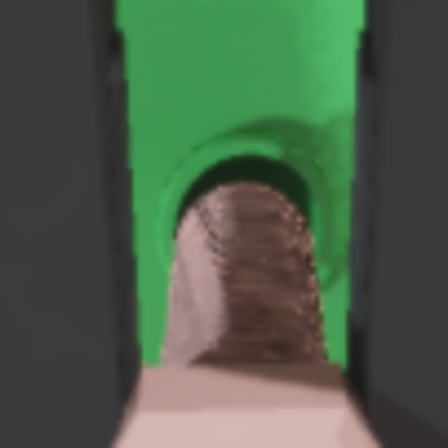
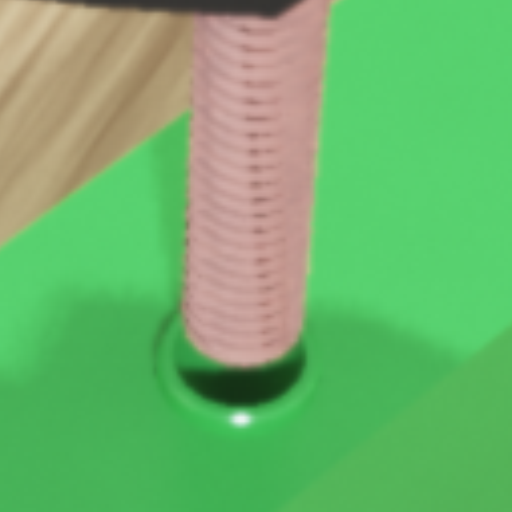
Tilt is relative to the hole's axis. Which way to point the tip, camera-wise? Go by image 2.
Toward the camera.
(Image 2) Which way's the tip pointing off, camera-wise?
Away from the camera.
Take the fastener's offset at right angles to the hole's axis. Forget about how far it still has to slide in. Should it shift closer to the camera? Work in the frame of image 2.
No
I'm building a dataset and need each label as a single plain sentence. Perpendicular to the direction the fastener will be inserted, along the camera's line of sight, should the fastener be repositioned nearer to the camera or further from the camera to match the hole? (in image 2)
It should be repositioned further from the camera.
